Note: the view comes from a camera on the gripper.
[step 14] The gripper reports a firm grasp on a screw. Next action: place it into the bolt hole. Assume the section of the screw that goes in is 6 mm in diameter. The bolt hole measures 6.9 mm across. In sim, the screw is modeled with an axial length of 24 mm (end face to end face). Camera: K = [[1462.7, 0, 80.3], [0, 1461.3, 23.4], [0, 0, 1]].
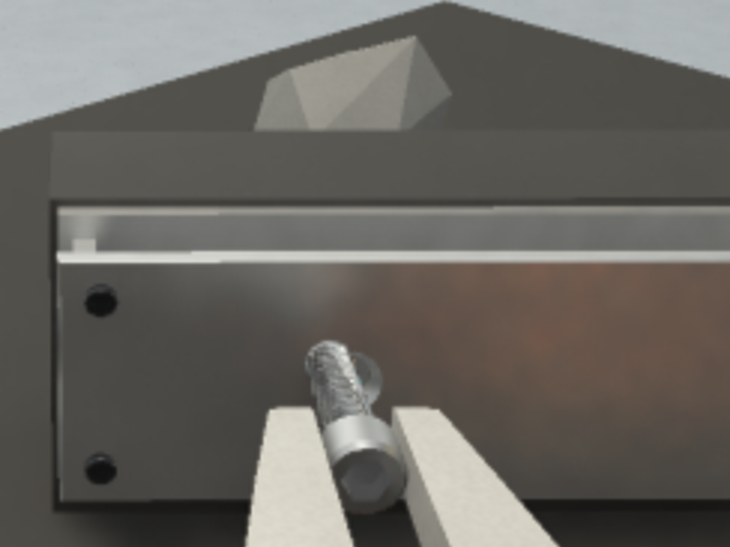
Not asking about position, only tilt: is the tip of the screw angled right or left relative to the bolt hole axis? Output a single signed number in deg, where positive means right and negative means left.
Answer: 0
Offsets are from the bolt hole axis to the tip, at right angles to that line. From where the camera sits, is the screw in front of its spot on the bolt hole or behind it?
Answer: in front
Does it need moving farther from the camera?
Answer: Yes.
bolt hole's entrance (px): [346, 382]
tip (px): [329, 361]
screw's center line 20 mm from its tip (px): [358, 457]
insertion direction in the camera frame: [0.00, -0.30, 0.95]
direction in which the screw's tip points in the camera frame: [0.00, -0.30, 0.95]
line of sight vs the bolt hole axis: 33°
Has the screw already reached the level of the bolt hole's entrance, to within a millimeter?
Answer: no
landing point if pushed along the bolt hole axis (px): [318, 327]
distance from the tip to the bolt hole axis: 9 mm
